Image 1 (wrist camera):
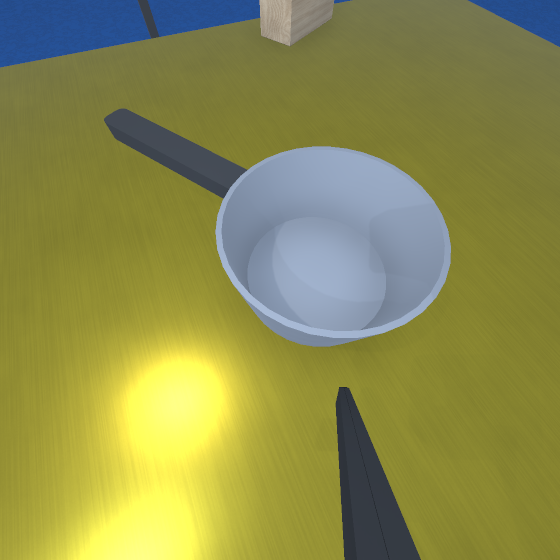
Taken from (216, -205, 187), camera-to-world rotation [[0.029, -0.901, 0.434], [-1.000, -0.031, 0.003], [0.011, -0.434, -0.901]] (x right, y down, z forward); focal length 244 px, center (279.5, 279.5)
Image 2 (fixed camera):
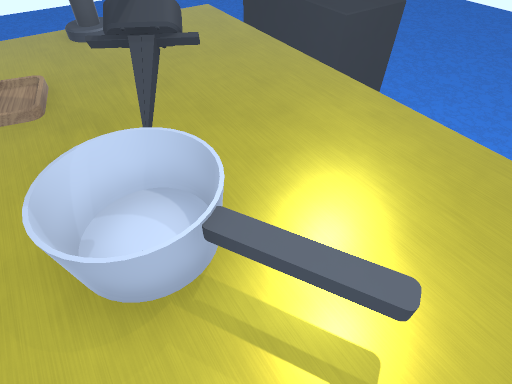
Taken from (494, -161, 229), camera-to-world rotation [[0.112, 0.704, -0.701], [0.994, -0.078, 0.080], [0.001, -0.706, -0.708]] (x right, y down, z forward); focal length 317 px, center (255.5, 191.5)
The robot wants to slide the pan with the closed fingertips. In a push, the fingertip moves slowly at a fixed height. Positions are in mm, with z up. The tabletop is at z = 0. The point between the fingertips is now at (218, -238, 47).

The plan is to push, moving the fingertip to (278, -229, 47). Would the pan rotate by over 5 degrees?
No
